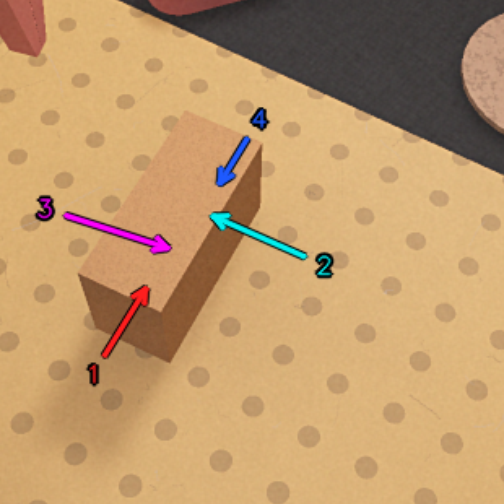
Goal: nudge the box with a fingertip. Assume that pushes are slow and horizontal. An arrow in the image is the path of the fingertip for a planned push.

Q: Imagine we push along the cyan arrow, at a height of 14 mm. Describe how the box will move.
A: It slides, and turns counterclockwise by about 20° (seen from above).
